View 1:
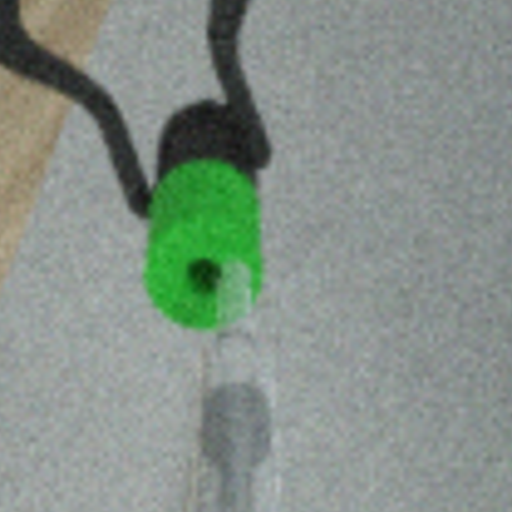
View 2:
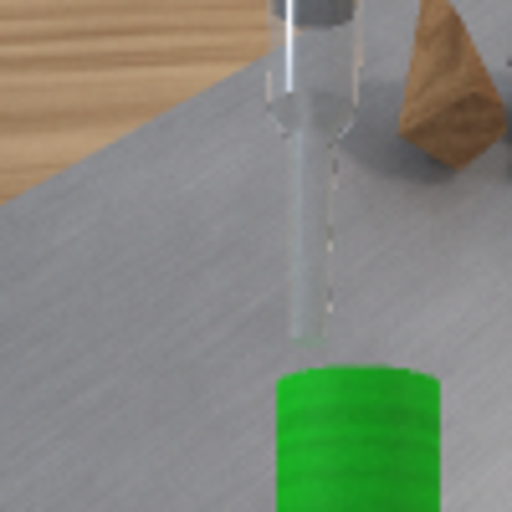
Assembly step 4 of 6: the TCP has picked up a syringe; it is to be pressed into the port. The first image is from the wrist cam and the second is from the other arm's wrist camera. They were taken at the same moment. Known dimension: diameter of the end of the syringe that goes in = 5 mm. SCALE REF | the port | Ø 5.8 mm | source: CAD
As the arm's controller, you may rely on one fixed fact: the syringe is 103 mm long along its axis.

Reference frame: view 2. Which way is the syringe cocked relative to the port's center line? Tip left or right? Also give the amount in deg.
left, 1°
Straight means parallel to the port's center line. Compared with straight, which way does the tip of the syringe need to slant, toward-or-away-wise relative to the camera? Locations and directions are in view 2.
Away from the camera
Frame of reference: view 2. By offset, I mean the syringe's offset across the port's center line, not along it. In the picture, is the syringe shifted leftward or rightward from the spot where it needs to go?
It's shifted leftward.
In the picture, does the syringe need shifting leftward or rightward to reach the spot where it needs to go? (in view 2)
It needs shifting rightward.
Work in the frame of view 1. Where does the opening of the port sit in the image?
[203, 276]
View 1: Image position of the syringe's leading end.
[234, 273]
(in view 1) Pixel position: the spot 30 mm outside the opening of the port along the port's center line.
[199, 377]
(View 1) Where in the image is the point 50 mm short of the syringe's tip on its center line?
[236, 480]
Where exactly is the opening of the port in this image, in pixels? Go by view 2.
[358, 386]
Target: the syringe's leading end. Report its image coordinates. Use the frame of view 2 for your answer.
[308, 341]
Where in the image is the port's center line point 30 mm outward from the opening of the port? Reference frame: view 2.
[358, 101]
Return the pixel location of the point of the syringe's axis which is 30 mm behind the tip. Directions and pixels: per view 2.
[313, 61]
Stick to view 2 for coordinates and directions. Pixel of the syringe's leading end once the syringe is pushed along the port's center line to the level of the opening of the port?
[308, 385]
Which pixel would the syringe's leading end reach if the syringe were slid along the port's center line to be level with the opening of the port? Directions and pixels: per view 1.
[234, 260]
